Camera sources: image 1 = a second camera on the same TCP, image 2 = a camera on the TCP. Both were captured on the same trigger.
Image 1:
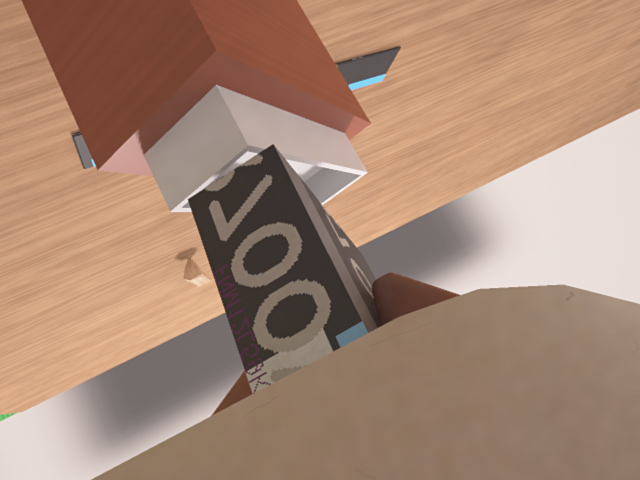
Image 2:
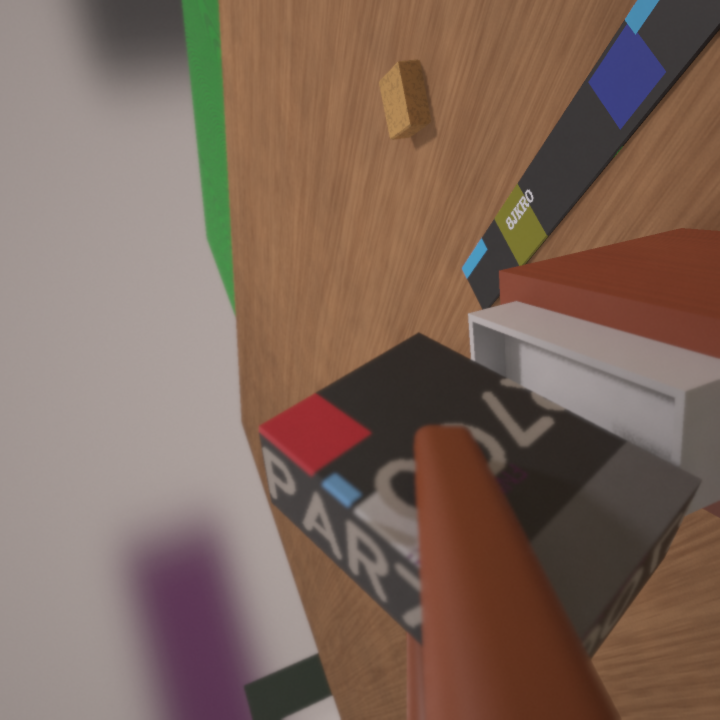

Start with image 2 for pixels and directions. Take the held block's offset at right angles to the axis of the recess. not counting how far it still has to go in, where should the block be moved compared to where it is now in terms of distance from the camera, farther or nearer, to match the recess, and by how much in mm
farther, 8 mm
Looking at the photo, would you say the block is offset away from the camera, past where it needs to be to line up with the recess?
No
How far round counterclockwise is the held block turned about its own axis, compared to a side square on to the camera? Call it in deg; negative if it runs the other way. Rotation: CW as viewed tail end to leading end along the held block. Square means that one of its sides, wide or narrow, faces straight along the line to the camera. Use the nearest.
26
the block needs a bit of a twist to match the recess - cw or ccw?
ccw
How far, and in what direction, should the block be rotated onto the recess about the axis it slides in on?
17 degrees counterclockwise
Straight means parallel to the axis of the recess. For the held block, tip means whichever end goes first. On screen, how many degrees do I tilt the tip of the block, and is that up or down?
15°, down
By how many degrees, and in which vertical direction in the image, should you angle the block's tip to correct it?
15° down
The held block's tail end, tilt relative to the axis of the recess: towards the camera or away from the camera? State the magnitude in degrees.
Towards, 12°
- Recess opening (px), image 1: (286, 188)
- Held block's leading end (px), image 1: (291, 230)
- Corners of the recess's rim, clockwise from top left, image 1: (181, 207), (247, 151), (361, 175), (310, 211)
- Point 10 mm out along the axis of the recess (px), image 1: (304, 221)
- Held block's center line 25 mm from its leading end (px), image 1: (333, 319)
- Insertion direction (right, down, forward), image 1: [-0.47, -0.86, 0.21]
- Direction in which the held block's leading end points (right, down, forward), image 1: [-0.38, -0.77, 0.52]
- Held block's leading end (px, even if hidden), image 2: (530, 431)
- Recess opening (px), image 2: (552, 397)
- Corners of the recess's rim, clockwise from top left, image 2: (472, 321), (675, 397), (668, 506), (477, 396)
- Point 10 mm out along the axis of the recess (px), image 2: (513, 410)
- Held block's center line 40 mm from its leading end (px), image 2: (383, 558)
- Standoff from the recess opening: 13 mm
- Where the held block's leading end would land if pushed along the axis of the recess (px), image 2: (583, 413)
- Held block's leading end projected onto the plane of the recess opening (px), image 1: (267, 185)
